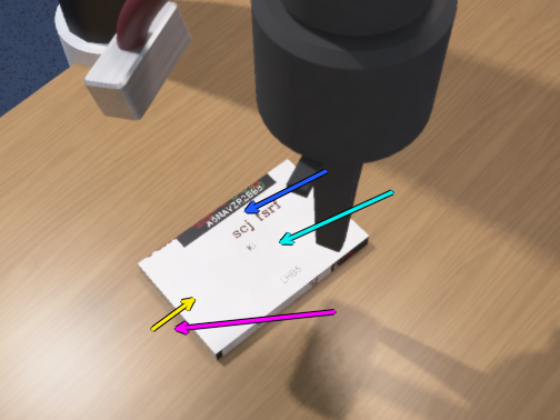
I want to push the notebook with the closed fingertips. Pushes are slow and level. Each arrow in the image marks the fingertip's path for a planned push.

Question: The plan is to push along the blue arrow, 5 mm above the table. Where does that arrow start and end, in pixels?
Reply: From (325, 171) to (247, 210)

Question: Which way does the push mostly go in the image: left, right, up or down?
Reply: left

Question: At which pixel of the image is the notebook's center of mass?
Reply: (254, 253)

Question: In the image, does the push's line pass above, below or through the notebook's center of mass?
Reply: Above it

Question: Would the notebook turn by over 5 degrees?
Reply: Yes.
